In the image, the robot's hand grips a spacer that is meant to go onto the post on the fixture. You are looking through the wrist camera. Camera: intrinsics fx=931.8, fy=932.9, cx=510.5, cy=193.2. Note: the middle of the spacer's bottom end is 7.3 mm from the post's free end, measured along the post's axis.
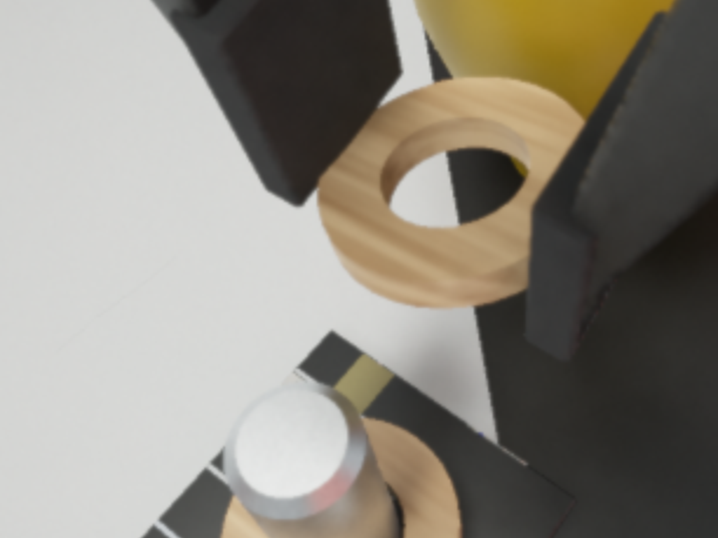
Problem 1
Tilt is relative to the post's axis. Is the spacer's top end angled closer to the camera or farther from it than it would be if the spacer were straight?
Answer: It's angled farther from the camera.
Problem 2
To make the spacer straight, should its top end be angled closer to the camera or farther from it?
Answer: It should be angled closer to the camera.
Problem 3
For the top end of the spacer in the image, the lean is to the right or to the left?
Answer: left
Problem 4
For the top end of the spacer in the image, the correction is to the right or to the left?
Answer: right
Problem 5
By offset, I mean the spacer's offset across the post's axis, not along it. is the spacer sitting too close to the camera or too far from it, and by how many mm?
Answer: too far from the camera, 23.4 mm
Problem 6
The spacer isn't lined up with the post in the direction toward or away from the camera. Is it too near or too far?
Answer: Too far
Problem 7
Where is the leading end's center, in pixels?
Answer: [462, 198]
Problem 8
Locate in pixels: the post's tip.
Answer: [291, 441]
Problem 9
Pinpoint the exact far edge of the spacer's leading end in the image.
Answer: [433, 115]
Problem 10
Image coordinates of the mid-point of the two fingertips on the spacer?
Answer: [460, 196]
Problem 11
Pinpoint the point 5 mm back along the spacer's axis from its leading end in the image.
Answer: [455, 172]
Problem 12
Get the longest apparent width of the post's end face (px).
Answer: 117 px
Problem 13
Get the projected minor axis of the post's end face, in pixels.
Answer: 100 px
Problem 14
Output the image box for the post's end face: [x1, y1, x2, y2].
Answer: [236, 390, 347, 497]
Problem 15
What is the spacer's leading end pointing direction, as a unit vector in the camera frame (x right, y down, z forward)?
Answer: [0.15, 0.68, 0.72]
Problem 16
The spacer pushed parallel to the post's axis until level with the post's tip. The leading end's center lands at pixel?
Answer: [465, 228]
